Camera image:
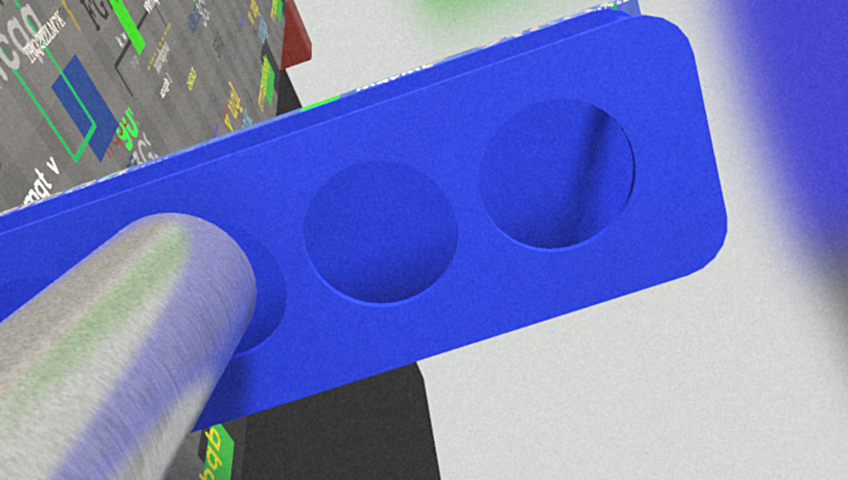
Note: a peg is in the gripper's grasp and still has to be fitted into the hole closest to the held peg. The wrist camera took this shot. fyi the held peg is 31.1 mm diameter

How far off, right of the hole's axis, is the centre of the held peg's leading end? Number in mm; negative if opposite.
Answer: -3.3
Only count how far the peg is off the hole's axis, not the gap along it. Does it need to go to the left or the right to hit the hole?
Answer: right
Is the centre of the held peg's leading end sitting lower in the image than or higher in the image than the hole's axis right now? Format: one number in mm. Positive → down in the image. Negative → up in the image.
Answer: -5.7
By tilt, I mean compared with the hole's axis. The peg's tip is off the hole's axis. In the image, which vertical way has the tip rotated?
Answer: Down
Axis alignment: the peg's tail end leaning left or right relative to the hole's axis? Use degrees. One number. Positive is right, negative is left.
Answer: -2
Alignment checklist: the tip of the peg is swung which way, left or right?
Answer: right
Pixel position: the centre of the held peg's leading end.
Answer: x=178, y=288
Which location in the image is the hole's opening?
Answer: x=210, y=292
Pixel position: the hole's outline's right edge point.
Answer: x=286, y=291
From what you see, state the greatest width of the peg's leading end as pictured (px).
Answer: 160
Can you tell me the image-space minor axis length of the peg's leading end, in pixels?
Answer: 141
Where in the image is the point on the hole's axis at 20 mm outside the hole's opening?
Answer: x=185, y=335
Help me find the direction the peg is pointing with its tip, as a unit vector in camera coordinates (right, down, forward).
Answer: [0.00, -0.31, 0.95]
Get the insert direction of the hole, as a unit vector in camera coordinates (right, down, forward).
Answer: [-0.04, -0.34, 0.94]
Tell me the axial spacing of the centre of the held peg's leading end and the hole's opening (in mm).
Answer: 10.6
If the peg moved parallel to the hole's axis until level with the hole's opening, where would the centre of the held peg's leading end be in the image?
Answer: x=191, y=268
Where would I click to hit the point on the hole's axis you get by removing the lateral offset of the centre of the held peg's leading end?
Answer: x=198, y=313
